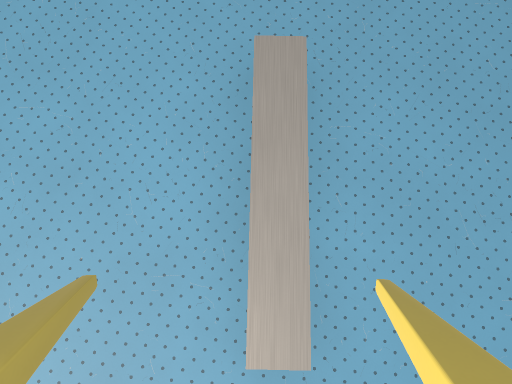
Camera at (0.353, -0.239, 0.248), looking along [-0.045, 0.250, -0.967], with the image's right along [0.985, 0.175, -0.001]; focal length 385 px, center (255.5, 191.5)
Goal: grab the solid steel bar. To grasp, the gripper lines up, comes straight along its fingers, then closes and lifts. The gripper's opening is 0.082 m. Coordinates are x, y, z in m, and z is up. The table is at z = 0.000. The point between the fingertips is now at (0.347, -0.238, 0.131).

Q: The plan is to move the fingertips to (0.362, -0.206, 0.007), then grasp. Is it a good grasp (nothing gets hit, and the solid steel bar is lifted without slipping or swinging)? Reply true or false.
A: false

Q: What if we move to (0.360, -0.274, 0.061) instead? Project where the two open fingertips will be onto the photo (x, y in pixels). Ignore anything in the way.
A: (165, 373) and (349, 376)

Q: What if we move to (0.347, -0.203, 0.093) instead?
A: (156, 199) and (356, 202)

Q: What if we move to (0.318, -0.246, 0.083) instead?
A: (71, 292) and (269, 294)

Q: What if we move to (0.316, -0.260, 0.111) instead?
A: (12, 333) and (257, 336)
